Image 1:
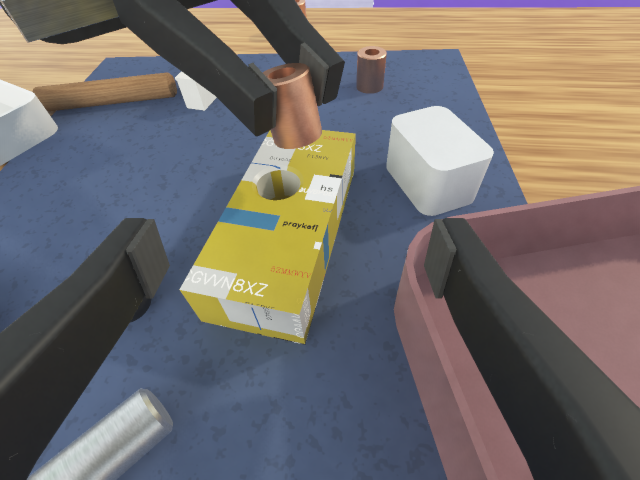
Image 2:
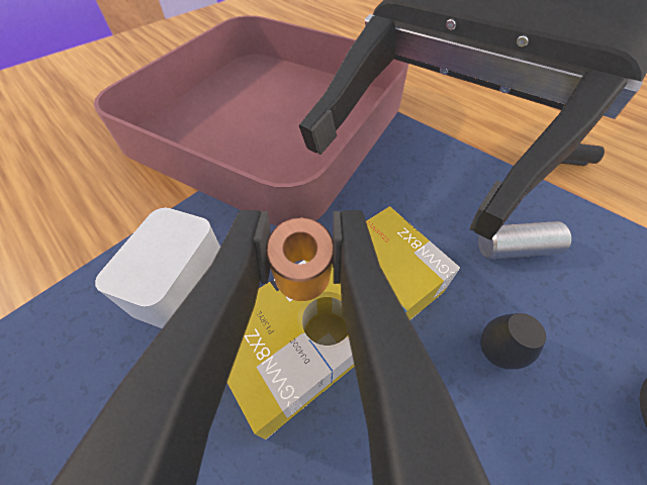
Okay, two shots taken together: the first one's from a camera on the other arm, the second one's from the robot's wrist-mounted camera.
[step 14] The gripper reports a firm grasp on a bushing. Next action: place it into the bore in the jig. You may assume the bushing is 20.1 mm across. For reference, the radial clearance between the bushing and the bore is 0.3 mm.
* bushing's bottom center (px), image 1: (298, 135)
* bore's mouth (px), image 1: (277, 181)
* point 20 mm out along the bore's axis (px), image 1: (271, 145)
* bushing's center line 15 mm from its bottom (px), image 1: (288, 99)
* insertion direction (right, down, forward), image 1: [0.04, 0.63, 0.78]
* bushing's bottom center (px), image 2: (302, 273)
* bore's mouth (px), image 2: (327, 318)
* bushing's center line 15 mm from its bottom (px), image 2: (301, 259)
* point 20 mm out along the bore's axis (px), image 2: (327, 297)
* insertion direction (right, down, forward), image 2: [0.00, 0.59, 0.80]
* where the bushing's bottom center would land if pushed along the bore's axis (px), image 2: (305, 301)
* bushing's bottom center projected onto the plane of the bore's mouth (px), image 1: (302, 181)

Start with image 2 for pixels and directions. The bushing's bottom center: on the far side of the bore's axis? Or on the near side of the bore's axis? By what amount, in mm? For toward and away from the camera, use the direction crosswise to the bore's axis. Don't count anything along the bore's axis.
7.9 mm to the far side

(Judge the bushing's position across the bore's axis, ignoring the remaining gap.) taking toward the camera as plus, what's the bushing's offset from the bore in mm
-7.9 mm

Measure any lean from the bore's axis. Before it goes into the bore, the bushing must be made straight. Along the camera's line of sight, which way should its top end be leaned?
Away from the camera

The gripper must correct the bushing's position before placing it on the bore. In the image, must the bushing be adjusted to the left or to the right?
To the right
